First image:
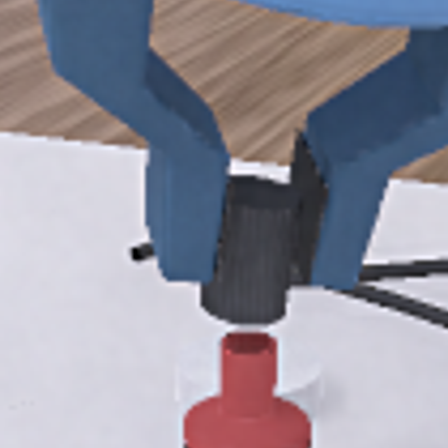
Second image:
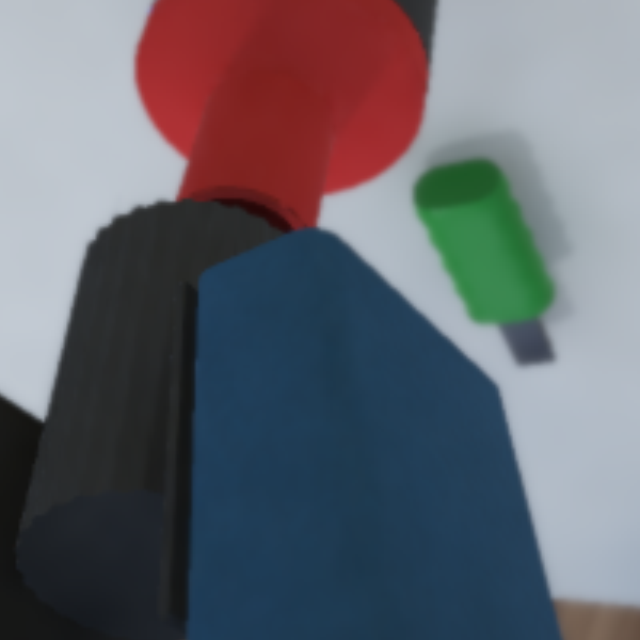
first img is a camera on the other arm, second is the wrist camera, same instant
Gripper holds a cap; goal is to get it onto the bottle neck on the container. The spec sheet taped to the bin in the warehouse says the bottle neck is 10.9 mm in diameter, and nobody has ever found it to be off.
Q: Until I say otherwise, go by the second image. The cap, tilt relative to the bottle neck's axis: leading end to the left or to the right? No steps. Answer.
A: Left
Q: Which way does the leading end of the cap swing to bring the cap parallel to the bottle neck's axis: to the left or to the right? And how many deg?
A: Right, 5.9°
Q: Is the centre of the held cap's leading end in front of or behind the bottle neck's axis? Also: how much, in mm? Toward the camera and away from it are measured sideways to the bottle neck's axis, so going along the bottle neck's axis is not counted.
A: In front, 1.3 mm
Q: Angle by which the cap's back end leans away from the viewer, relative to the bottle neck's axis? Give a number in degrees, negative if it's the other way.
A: -2.9
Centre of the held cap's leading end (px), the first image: (242, 307)
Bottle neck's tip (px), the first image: (248, 341)
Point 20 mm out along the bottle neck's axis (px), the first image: (250, 236)
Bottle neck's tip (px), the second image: (239, 240)
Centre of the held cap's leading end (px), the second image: (195, 280)
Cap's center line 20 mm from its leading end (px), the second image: (159, 546)
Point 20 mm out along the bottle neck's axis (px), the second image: (179, 481)
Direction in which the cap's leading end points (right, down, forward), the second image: [0.07, -0.60, 0.80]
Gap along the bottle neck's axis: 5.7 mm
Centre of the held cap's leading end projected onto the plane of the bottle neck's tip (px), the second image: (212, 220)
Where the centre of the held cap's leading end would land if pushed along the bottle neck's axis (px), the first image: (242, 336)
